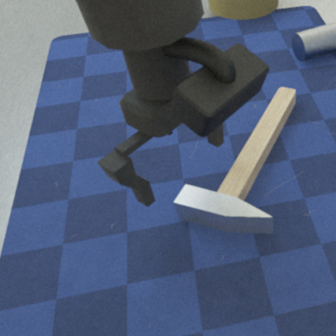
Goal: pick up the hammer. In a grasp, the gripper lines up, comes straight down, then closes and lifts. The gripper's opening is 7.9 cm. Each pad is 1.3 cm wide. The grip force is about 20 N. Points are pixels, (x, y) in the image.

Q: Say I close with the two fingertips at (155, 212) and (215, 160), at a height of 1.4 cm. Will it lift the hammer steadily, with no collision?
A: No.
